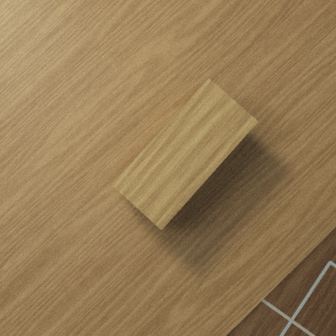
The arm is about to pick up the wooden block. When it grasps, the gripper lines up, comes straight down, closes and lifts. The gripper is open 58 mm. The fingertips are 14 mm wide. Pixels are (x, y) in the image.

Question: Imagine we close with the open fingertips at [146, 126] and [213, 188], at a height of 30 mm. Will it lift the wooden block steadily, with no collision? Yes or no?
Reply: Yes
